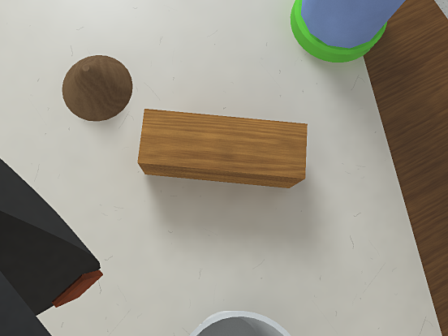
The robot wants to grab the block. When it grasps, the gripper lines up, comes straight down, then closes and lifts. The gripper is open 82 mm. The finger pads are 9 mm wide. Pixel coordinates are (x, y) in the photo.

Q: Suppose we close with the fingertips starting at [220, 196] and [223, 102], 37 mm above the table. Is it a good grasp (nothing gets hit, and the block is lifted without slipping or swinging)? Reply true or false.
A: true
